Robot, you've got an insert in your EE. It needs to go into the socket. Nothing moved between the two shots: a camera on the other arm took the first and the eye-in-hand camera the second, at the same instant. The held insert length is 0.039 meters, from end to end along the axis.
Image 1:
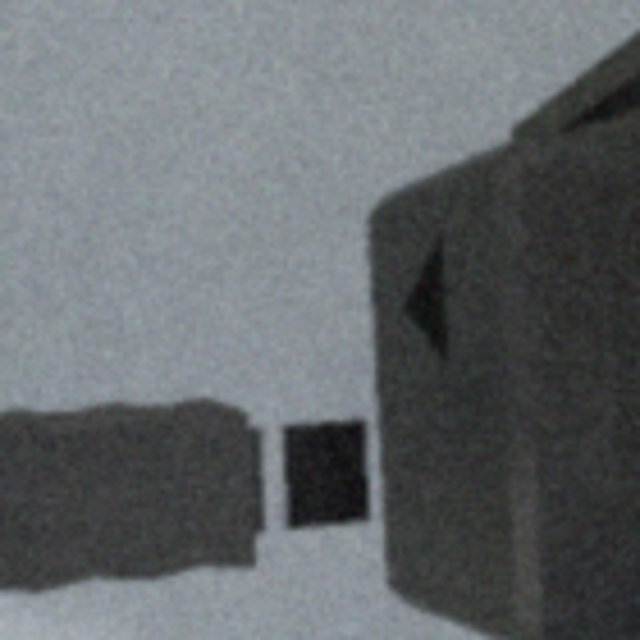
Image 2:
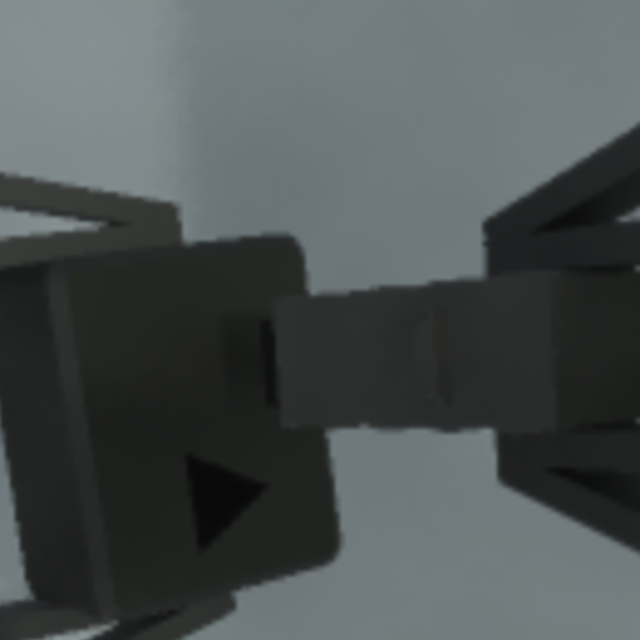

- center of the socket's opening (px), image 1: (430, 302)
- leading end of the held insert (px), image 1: (359, 466)
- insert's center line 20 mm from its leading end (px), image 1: (66, 491)
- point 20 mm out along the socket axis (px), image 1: (122, 313)
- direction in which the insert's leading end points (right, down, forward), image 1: [0.95, -0.08, 0.32]
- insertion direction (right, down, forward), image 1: [0.94, -0.07, 0.32]
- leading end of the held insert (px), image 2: (282, 361)
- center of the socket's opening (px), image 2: (219, 498)
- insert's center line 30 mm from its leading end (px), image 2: (522, 350)
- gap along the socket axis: 3.4 mm
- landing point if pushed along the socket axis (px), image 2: (261, 361)
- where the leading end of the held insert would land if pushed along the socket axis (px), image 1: (405, 463)

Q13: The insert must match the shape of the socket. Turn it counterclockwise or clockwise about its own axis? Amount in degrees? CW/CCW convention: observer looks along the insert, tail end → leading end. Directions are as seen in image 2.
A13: counterclockwise, 5 deg

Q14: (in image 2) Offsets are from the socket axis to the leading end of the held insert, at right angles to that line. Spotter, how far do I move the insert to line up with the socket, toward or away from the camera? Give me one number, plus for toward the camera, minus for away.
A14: +3.5 mm

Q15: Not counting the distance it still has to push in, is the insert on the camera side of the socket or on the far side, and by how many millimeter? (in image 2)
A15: On the far side, 3.5 mm.

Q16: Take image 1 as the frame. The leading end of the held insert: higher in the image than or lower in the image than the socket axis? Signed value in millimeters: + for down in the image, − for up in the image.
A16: 10.7

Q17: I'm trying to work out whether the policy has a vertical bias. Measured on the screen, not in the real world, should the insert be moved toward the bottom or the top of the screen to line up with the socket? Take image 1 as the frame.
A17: Top
